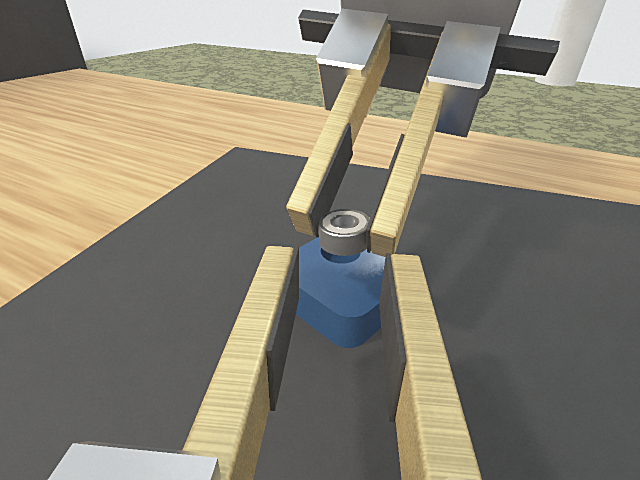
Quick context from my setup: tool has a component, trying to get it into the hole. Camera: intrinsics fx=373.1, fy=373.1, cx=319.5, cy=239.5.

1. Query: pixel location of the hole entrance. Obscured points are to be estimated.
(340, 251)

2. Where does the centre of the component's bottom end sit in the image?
(344, 240)

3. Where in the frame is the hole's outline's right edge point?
(360, 252)

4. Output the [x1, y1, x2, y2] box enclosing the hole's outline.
[320, 239, 360, 263]

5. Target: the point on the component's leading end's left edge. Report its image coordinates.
(319, 240)

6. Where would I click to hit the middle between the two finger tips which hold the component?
(340, 234)

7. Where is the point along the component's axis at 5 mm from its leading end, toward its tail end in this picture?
(344, 227)

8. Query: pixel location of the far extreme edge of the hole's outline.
(341, 239)

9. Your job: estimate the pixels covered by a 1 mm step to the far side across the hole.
1.4

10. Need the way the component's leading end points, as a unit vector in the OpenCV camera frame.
[0.05, 0.84, 0.55]

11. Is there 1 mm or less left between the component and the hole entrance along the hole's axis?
No

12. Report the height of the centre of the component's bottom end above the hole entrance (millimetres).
26.5

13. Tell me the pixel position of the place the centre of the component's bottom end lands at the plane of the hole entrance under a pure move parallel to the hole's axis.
(341, 302)

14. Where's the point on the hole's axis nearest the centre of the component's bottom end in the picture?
(343, 195)

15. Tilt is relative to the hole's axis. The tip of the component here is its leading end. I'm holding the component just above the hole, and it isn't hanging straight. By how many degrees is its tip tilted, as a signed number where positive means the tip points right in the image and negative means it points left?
4°

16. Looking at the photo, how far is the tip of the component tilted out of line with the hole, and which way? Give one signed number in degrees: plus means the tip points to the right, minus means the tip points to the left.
4°

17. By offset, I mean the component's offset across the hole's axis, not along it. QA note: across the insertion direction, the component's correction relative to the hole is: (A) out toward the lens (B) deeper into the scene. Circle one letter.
B

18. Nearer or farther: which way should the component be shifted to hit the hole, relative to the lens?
Farther

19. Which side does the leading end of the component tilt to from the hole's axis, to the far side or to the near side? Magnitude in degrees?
1° to the near side
